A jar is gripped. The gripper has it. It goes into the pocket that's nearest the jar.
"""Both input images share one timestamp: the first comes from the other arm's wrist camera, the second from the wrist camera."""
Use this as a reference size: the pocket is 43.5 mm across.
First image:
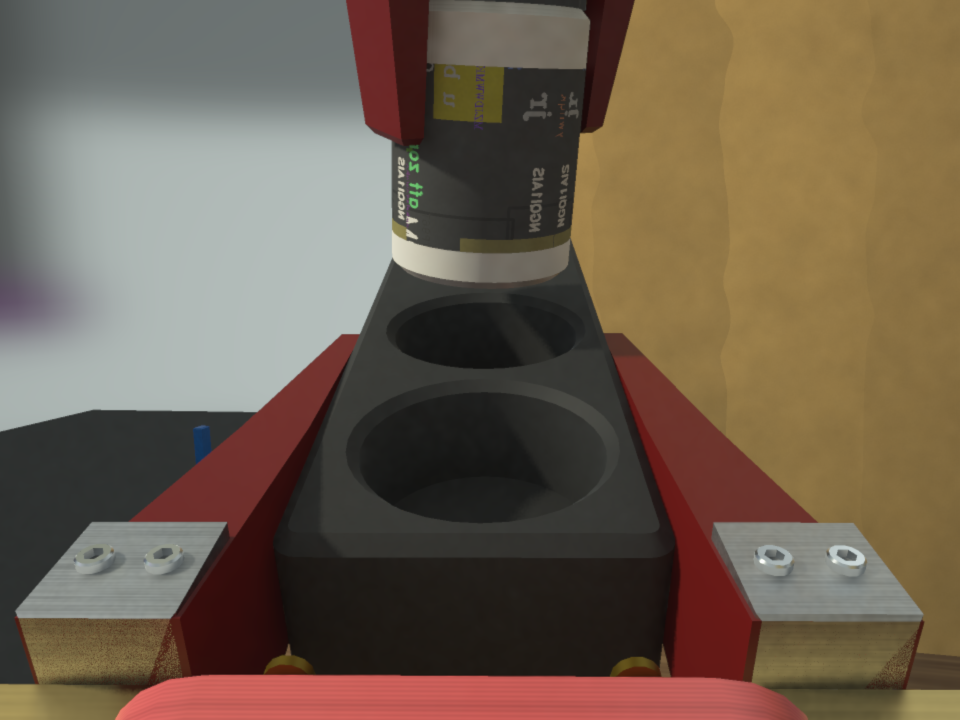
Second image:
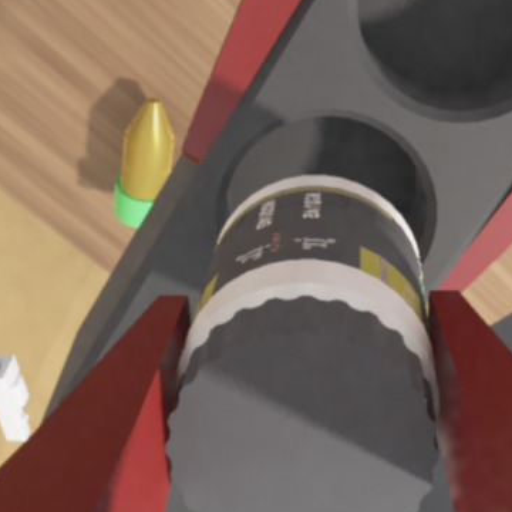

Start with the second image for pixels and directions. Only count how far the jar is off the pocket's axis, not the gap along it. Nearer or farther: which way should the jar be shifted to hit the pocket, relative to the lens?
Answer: Nearer

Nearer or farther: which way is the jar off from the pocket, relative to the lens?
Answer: Farther

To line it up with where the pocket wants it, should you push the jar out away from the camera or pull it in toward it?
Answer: Pull in

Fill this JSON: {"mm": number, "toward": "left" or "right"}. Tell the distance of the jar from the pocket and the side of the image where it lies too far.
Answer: {"mm": 3.0, "toward": "left"}

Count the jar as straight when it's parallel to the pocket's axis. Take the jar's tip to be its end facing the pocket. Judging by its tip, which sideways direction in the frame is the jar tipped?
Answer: Right

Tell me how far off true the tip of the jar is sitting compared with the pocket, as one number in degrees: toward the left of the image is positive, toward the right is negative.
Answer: -3°

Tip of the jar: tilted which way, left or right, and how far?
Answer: 3° to the right
